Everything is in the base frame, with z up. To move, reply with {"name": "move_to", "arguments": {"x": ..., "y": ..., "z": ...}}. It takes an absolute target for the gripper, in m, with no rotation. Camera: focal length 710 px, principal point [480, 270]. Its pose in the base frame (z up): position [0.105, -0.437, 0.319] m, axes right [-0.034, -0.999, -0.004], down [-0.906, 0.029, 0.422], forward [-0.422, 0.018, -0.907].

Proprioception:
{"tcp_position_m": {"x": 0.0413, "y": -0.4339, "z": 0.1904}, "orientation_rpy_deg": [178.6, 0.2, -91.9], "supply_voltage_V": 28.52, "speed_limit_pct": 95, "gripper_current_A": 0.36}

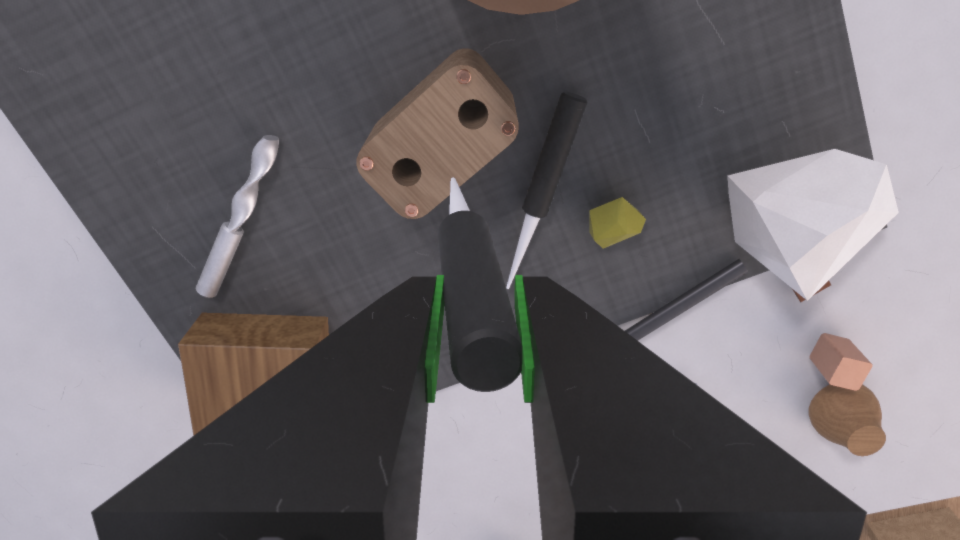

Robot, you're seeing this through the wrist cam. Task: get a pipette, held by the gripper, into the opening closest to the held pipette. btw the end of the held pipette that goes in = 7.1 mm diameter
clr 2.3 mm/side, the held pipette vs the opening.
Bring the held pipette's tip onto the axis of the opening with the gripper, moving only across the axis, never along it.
{"name": "move_to", "arguments": {"x": 0.0426, "y": -0.4387, "z": 0.1904}}
